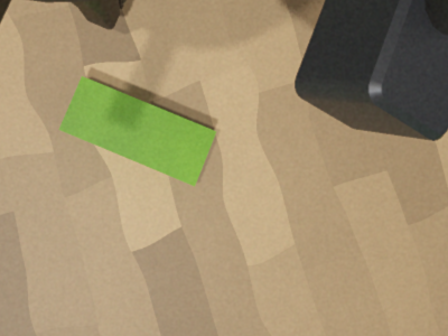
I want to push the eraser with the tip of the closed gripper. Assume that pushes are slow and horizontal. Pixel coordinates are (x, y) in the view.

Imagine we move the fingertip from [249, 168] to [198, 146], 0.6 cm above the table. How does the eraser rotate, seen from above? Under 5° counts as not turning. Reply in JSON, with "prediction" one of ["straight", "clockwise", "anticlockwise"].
{"prediction": "straight"}
